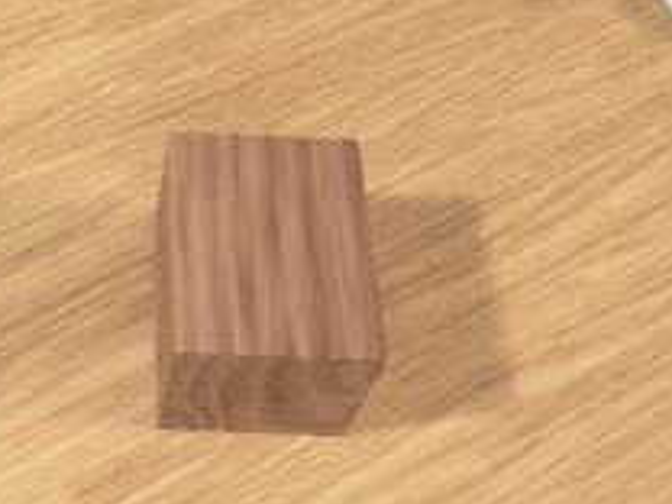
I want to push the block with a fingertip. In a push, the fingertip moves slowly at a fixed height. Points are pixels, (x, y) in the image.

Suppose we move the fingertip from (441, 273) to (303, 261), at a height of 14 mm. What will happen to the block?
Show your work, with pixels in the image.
In the image, it goes mostly left.
The center of mass is at (257, 285). Projected to the push's height, it's at (251, 302).
The push's line passes above the center of mass.
Pushing left, above the center of mass, turns it counterclockwise.
Answer: It slides, and turns counterclockwise by about 30° (seen from above).
